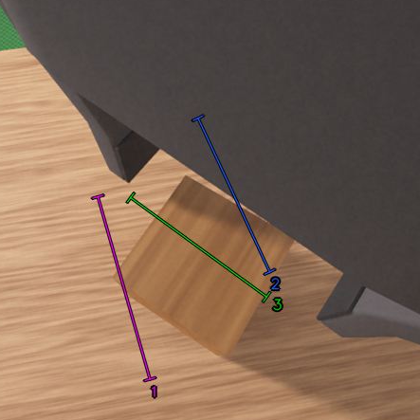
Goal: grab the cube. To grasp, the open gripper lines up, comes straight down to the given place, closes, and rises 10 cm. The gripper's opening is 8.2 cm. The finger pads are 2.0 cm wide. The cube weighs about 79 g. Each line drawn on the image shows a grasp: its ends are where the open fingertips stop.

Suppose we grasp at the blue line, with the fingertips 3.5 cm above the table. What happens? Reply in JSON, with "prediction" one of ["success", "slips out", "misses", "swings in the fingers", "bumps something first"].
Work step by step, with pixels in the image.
Open fingertips: (198, 118) and (269, 271)
Way in: a finger hits the cube at (281, 262).
Answer: {"prediction": "bumps something first"}
